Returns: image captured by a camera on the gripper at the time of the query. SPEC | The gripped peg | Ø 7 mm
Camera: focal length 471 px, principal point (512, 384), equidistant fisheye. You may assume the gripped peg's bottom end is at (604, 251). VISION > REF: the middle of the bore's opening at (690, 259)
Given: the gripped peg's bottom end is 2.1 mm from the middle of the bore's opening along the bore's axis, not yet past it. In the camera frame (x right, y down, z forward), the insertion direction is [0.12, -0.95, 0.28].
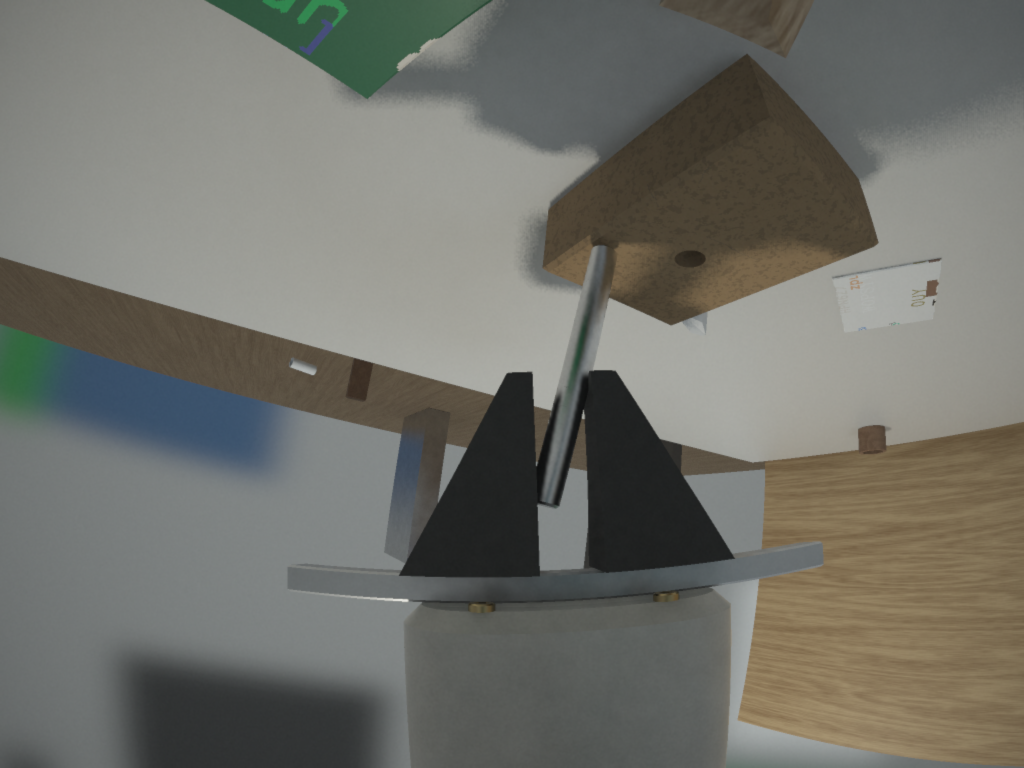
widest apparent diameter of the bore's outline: 31 px
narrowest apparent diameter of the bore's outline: 17 px
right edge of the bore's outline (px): (705, 259)
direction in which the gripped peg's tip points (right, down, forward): [0.27, -0.92, 0.29]
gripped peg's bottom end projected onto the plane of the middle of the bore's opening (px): (604, 245)
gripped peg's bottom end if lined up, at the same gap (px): (690, 265)

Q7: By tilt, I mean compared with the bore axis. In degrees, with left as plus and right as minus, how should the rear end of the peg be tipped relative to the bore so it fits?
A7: -8°

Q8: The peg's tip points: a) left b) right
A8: b

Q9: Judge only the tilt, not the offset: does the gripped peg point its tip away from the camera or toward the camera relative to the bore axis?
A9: away

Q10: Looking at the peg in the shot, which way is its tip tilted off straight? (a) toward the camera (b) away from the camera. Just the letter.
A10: b

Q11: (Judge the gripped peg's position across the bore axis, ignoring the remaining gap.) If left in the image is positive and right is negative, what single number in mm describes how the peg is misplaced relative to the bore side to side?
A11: +23 mm

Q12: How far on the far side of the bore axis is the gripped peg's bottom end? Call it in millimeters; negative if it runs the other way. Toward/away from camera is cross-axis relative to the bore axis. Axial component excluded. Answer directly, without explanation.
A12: -7
